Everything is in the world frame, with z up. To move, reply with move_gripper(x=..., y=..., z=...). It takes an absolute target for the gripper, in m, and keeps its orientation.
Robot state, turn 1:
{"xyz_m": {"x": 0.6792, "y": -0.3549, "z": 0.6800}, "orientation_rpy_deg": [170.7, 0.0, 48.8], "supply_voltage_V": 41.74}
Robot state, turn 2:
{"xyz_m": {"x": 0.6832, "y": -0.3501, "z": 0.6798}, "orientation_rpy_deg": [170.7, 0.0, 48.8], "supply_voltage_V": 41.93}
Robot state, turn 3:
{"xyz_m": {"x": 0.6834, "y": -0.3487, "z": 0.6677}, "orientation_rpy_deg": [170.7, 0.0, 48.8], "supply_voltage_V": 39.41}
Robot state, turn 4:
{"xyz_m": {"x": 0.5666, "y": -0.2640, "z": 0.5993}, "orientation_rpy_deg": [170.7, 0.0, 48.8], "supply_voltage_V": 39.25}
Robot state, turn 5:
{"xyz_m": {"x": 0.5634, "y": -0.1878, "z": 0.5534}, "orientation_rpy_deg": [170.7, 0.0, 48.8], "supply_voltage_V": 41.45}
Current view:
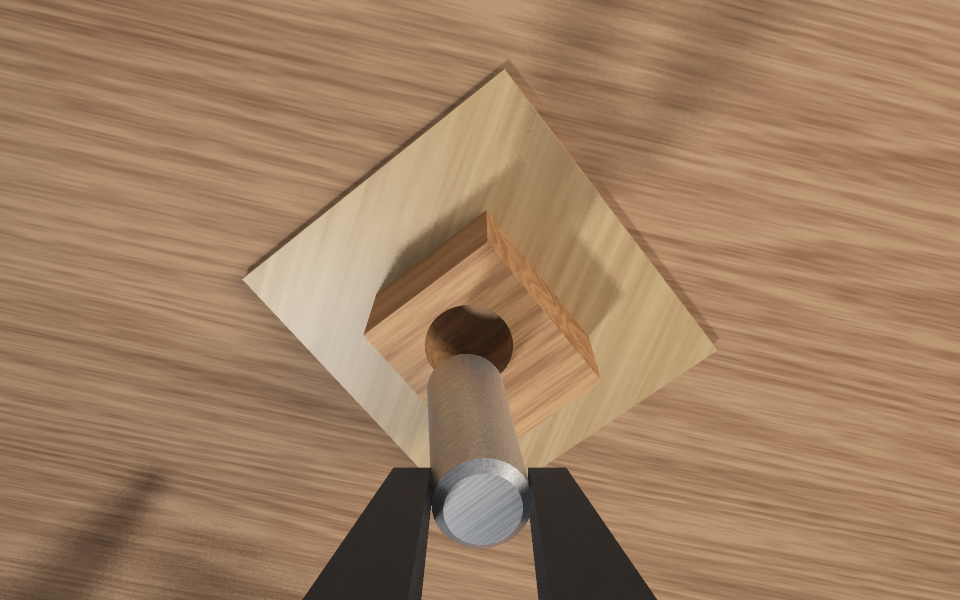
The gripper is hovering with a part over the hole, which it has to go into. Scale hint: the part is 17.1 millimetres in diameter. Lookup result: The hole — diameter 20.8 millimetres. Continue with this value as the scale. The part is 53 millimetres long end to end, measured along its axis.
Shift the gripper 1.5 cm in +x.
move_gripper(x=0.5784, y=-0.1878, z=0.5534)
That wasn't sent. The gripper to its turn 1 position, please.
move_gripper(x=0.6792, y=-0.3549, z=0.6800)
